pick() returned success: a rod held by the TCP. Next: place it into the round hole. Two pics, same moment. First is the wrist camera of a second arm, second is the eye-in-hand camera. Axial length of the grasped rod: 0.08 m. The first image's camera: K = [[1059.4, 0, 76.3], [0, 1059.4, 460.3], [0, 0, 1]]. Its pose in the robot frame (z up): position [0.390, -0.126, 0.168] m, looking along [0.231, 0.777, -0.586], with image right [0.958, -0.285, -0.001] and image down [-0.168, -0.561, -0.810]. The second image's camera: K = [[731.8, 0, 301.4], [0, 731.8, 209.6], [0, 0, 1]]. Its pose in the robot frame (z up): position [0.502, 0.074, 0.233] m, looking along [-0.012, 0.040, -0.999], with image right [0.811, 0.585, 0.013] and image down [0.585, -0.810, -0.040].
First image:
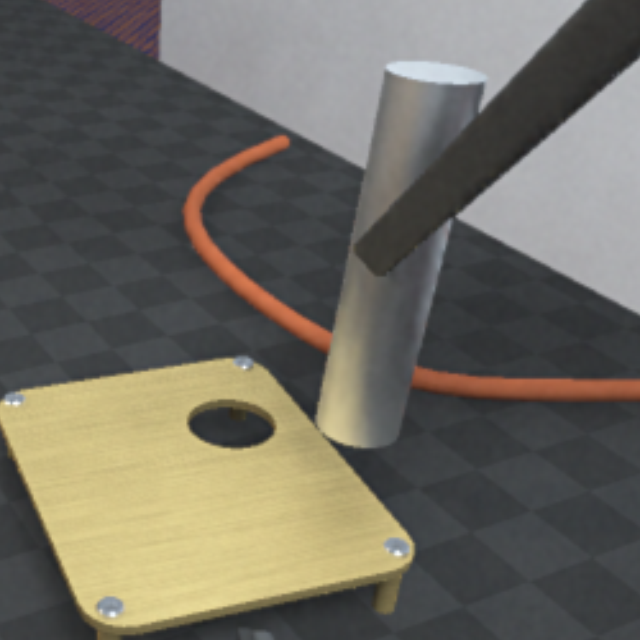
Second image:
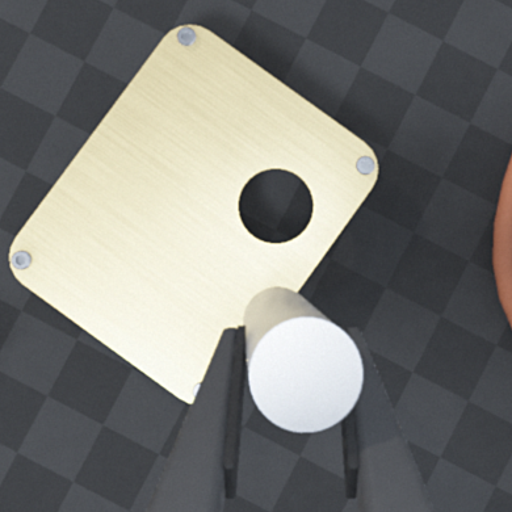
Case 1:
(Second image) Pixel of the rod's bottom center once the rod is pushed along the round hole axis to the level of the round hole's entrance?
[278, 316]
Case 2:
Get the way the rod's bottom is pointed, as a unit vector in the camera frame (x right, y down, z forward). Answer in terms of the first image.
[-0.05, 0.84, 0.53]
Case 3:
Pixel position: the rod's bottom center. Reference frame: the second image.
[277, 321]
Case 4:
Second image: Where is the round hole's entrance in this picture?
[275, 206]
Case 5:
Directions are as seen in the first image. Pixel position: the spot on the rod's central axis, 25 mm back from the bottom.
[378, 329]
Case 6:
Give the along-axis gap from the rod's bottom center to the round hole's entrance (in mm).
12
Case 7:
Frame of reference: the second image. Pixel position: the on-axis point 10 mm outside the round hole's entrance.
[275, 204]
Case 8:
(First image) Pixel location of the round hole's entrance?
[231, 423]
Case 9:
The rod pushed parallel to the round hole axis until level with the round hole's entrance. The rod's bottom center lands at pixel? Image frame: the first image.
[349, 467]
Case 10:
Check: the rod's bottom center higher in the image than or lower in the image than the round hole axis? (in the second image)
lower
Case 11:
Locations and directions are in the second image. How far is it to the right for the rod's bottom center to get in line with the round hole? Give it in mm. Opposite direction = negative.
-1
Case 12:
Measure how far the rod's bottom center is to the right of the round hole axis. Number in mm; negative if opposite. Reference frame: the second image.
1
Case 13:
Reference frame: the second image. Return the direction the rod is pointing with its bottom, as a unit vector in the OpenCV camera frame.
[-0.09, 0.04, 0.99]
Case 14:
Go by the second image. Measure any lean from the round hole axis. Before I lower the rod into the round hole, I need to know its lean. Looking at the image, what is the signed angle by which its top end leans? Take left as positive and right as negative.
-5°
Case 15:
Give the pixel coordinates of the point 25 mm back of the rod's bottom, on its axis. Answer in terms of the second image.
[283, 332]
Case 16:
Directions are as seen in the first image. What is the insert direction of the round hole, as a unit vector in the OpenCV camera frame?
[0.00, 0.81, 0.59]
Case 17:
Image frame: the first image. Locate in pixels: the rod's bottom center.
[356, 426]
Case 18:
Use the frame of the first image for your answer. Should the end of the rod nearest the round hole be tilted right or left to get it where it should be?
right
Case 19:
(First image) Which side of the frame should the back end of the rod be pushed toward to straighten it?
Left
